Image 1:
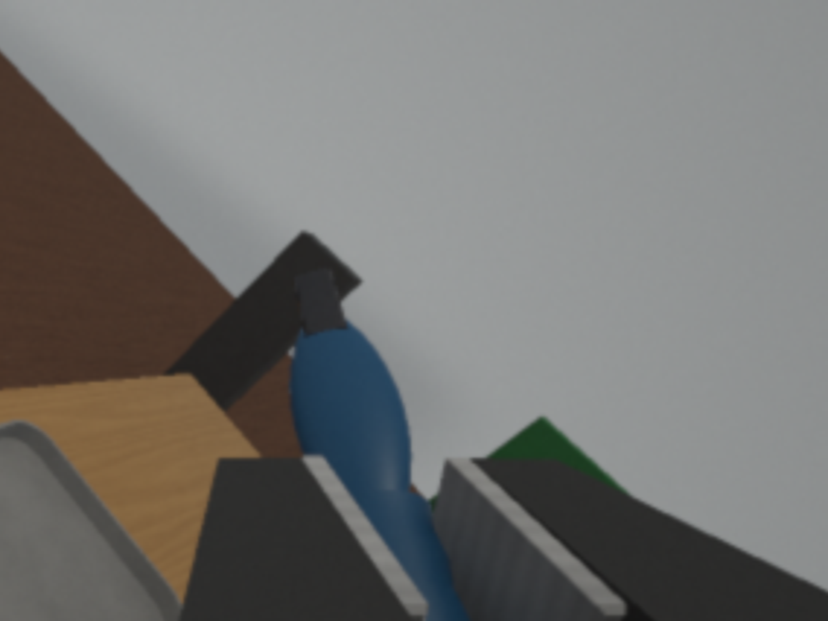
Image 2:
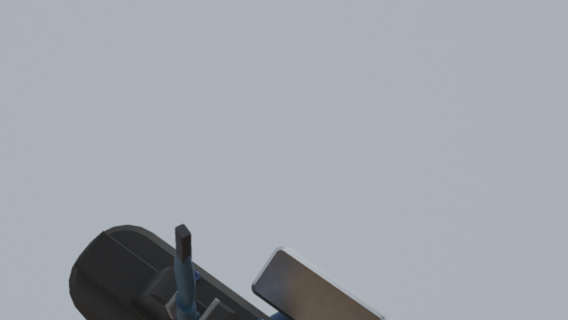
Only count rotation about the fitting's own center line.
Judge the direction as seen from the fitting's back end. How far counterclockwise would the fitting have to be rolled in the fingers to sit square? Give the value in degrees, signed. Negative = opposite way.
-23
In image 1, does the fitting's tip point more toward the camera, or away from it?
away
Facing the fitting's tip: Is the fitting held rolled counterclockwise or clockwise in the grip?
clockwise
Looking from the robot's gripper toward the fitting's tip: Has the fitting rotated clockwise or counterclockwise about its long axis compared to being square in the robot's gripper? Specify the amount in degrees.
counterclockwise, 23 degrees
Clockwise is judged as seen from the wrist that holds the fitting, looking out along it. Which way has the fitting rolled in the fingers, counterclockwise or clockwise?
counterclockwise
